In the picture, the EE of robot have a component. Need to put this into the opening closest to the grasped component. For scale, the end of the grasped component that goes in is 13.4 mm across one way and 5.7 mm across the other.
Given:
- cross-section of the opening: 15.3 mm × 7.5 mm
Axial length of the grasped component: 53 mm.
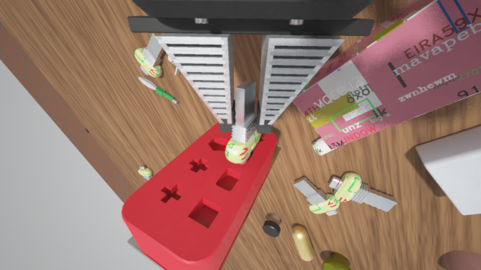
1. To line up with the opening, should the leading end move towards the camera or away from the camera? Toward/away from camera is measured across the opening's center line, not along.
away

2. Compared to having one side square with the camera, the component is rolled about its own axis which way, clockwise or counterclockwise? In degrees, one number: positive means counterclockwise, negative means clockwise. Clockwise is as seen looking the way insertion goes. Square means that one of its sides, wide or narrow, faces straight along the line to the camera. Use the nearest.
-24

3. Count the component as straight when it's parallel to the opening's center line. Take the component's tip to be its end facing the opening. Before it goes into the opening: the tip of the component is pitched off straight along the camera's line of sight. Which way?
Toward the lens

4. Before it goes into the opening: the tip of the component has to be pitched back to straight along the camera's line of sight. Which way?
Away from the lens

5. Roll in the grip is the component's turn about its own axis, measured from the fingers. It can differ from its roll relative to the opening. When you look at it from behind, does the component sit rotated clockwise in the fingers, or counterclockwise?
clockwise

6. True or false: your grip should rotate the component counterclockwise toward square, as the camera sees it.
True

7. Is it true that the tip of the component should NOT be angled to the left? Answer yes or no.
no
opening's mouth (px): (246, 155)
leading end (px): (244, 158)
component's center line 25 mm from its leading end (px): (245, 128)
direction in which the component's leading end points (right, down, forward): [-0.01, 0.82, 0.57]
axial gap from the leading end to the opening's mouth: 2.0 mm
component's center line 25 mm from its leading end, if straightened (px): (248, 129)
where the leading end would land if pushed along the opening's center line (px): (243, 160)
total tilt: 5°
